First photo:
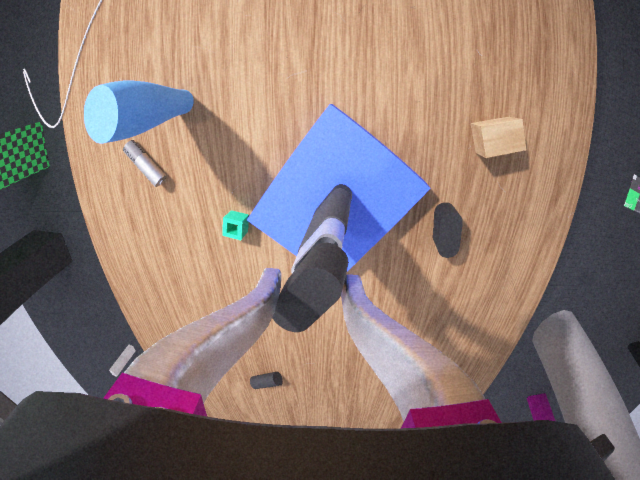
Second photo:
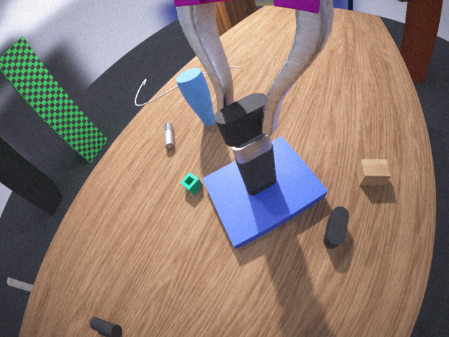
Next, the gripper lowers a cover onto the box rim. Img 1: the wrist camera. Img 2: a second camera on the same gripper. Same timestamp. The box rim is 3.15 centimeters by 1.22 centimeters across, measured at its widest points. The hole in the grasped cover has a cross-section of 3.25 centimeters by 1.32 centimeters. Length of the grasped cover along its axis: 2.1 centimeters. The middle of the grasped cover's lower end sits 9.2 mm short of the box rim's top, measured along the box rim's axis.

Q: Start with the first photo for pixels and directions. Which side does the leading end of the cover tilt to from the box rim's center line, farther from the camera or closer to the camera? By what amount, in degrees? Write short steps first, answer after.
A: If it were straight, the cover would be seen about 37° from end-on
It's seen about 35° from end-on
Its back end leans 37 - 35 = 2° closer to the camera, so its leading end points farther from the camera
So: 2 degrees farther
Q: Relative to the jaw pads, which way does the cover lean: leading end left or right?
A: right
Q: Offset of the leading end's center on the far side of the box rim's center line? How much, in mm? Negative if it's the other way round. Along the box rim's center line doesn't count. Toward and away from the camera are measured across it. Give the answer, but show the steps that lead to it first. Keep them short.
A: The first photo: leading end at (315, 275), box rim at (315, 259)
The second photo: leading end at (248, 131), box rim at (250, 137)
Let g be the gap along the axis, d the offset away from the first photo's camera, and s the offset to the right in the first photo
s ≈ 1.9 mm
In the first photo it looks 6.5 mm out along the axis: 0.55 g + 0.83 d - 0.01 s = 6.5
In the second photo it looks 4.4 mm out along the axis: 0.68 g - 0.48 d - 0.56 s = 4.4
Solving: g = 9.3 mm, d = 1.7 mm
So: 1.7
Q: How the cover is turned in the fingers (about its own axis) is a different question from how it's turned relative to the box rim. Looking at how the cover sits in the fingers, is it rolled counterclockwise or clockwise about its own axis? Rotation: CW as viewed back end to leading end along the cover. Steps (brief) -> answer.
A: Across its leading end, its midline runs from (300, 263) to (330, 285)
Square in the fingers, that would run from (297, 271) to (334, 278)
So it's rolled about 30° clockwise
So: clockwise
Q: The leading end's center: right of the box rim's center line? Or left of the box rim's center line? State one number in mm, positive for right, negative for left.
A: 1.9
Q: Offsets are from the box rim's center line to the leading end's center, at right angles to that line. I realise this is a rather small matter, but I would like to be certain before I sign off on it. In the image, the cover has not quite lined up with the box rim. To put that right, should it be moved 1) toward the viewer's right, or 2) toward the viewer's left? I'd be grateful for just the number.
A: 2
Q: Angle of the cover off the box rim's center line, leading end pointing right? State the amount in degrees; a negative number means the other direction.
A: 4
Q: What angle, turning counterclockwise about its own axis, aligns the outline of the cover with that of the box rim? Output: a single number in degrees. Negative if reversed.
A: -2
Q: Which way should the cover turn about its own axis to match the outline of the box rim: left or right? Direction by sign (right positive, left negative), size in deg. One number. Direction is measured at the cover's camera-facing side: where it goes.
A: 2
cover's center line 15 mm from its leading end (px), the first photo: (307, 295)
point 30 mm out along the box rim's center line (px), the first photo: (302, 301)
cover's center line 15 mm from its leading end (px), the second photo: (243, 114)
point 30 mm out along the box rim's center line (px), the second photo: (241, 105)
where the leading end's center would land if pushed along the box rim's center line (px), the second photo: (250, 139)
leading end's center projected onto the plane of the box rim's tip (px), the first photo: (318, 263)
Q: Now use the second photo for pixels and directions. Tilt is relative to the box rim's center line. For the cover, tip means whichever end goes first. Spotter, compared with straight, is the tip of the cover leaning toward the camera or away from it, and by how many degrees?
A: Toward the camera, 4°
